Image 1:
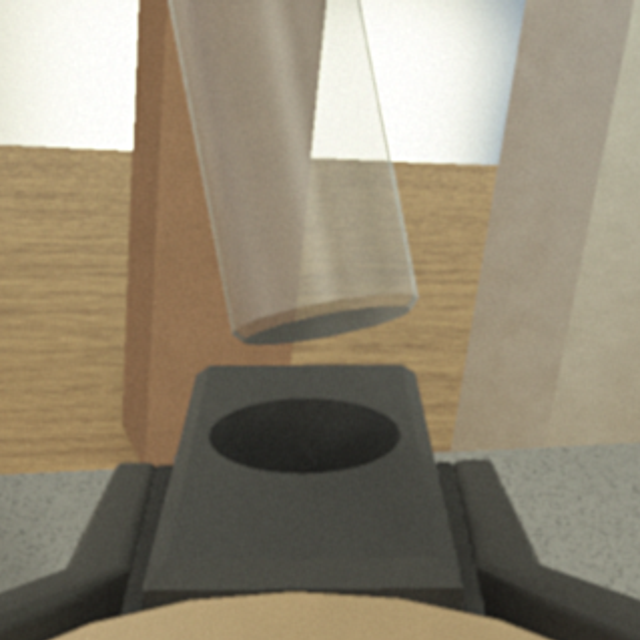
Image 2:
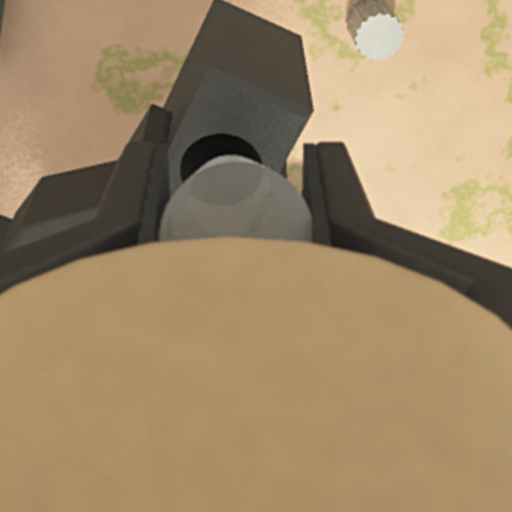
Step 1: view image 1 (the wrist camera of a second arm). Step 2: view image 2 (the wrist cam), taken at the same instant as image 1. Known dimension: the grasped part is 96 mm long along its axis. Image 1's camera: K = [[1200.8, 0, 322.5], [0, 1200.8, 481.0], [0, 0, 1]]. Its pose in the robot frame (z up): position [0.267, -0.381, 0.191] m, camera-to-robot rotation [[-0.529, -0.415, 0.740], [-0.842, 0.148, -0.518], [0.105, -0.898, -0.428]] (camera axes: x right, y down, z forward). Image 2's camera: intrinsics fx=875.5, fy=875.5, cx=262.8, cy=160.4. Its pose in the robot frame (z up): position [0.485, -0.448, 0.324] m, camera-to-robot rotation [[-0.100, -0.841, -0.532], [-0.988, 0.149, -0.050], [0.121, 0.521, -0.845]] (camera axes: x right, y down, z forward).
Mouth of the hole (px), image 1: [304, 433]
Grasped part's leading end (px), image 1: [327, 326]
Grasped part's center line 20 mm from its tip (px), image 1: [291, 140]
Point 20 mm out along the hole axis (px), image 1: [302, 252]
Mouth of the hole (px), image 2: [221, 170]
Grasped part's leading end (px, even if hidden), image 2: [230, 197]
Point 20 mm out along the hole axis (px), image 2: [219, 213]
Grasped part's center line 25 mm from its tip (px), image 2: [231, 203]
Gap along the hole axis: 12.0 mm
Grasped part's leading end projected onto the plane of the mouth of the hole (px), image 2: [231, 172]
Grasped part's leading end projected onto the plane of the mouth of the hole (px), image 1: [327, 431]

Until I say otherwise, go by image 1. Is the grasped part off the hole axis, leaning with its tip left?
No

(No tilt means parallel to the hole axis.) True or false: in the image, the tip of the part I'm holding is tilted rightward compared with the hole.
True

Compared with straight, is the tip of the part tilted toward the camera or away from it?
The tip is tilted 26° toward the camera.

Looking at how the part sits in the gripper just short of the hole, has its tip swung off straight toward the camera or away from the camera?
Its tip has swung 26° toward the camera.
